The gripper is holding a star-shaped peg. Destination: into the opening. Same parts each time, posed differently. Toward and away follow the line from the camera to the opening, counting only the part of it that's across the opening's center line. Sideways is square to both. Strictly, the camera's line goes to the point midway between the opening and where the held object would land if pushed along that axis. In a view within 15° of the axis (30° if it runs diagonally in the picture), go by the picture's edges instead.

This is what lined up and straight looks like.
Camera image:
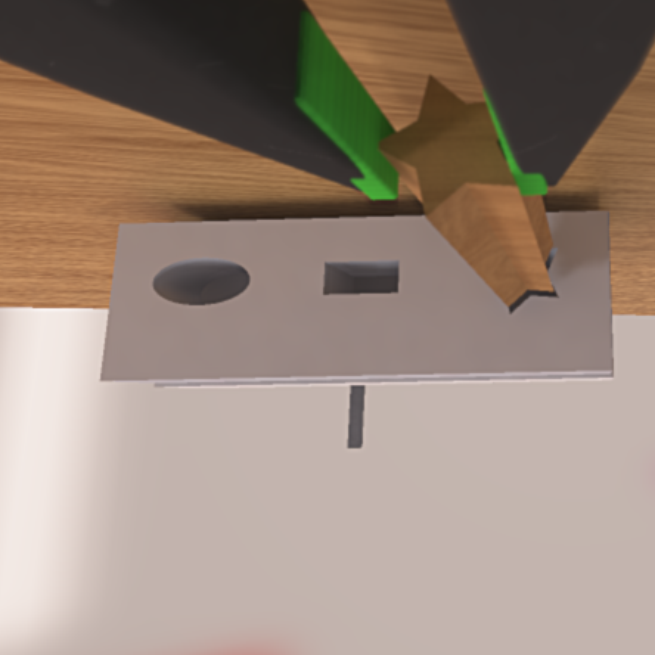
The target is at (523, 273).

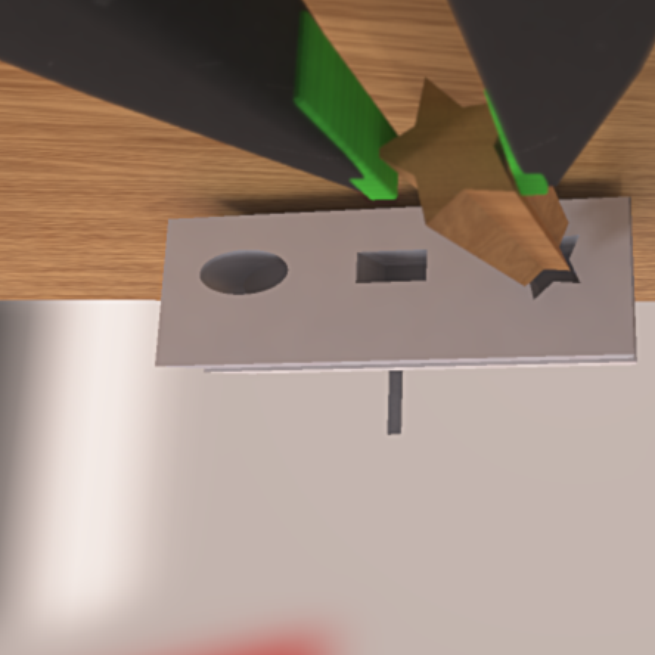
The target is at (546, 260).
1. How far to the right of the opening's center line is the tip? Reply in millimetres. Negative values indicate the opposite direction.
-1.7
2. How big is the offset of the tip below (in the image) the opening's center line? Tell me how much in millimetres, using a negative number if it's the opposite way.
-1.7

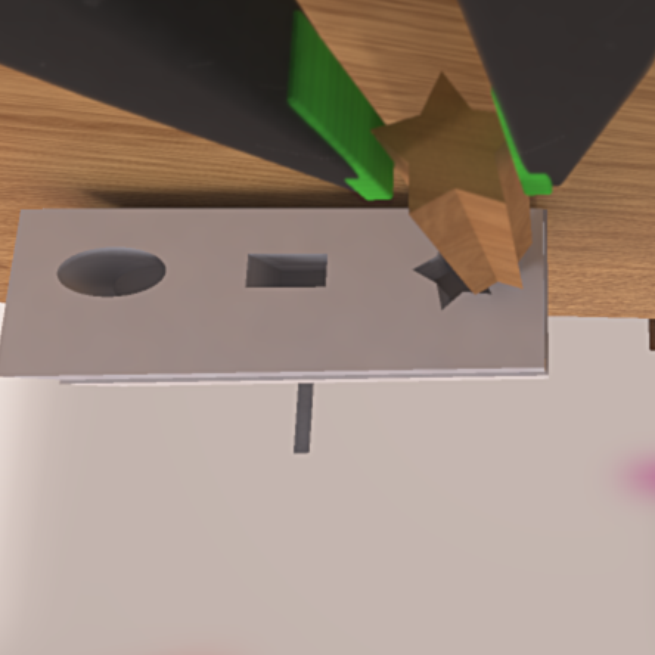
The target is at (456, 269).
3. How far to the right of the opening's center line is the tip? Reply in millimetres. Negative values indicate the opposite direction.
14.3

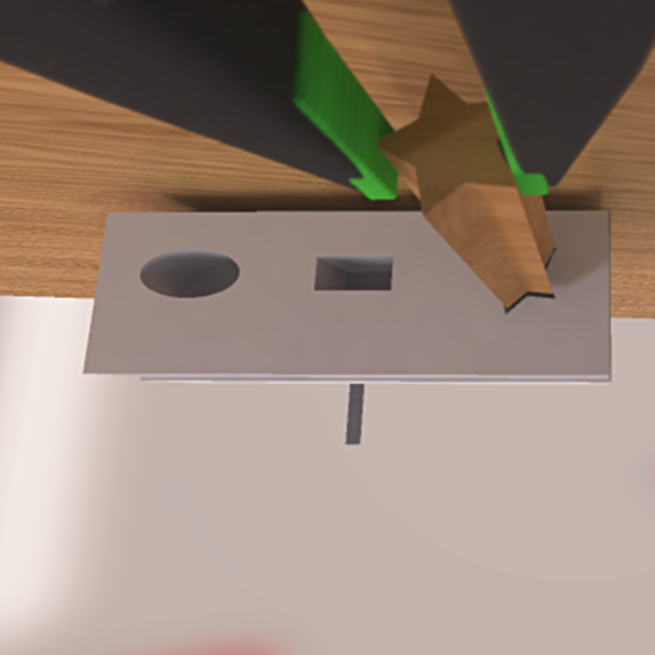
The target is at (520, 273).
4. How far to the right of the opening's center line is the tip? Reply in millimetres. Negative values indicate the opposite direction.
0.4
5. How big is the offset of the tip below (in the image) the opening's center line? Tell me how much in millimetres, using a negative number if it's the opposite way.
-0.6

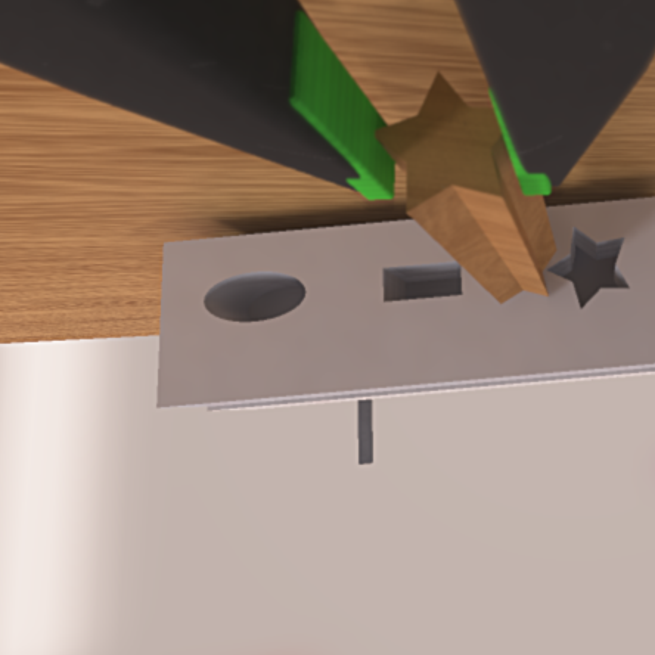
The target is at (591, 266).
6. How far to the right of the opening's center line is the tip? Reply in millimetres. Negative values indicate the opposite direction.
-25.9
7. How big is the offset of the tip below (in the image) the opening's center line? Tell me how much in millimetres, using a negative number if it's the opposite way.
0.8

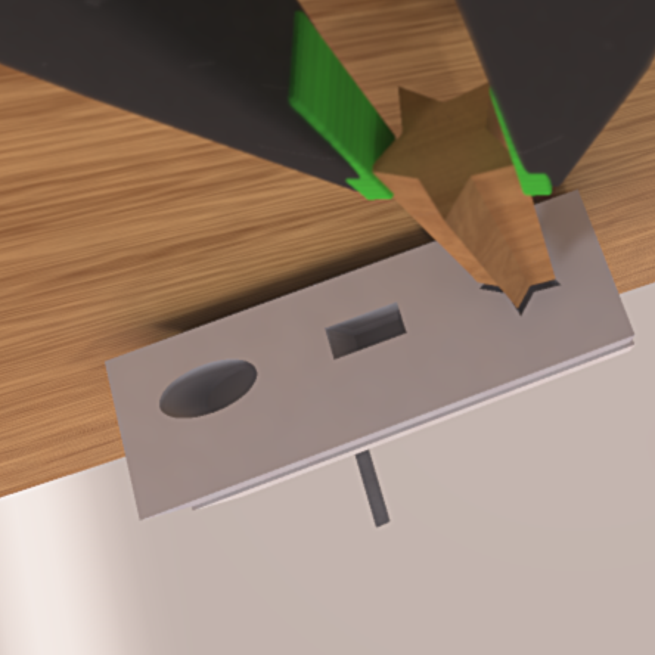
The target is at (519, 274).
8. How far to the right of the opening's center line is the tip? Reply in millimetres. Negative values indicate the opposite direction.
0.0
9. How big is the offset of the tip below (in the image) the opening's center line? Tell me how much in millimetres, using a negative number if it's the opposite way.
0.1

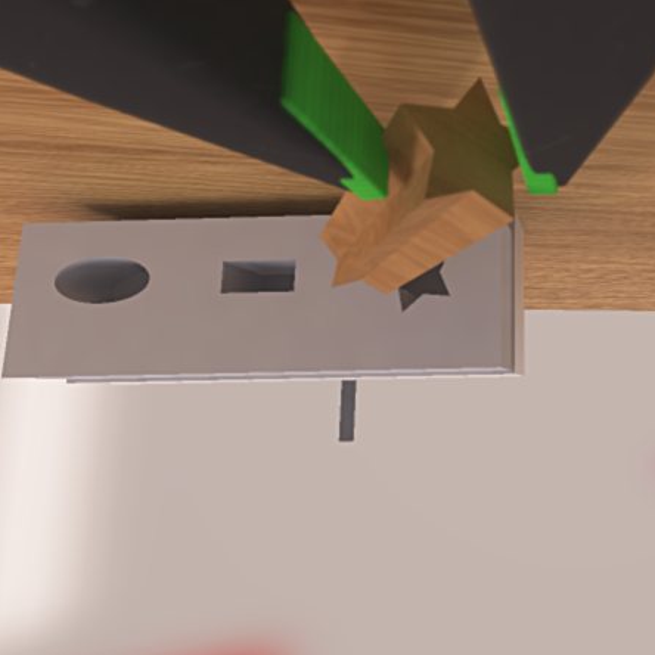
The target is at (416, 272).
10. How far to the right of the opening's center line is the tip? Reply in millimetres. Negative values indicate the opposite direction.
-10.3
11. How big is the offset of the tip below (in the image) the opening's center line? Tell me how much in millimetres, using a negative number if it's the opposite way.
0.1
